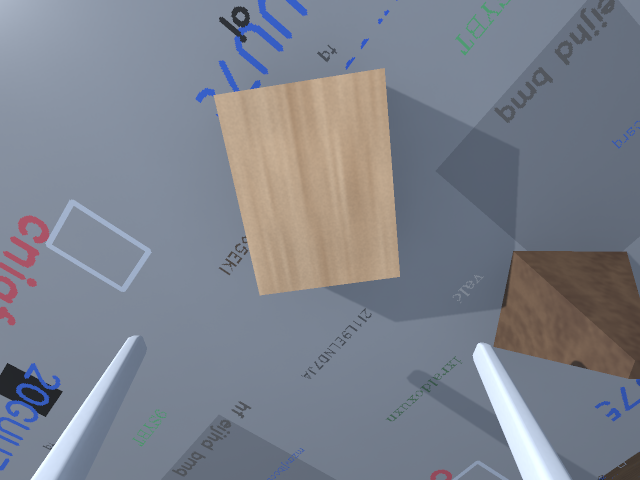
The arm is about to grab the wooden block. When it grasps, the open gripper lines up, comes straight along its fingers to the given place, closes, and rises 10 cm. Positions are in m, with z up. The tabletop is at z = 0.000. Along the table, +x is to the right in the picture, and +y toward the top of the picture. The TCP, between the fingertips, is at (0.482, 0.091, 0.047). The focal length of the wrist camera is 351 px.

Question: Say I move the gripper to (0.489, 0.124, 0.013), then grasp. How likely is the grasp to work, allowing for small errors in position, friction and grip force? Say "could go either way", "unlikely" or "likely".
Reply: likely

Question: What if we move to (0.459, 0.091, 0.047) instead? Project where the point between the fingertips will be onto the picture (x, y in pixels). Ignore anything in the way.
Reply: (223, 346)

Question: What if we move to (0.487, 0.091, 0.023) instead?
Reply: (327, 302)

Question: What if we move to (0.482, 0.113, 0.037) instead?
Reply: (311, 256)
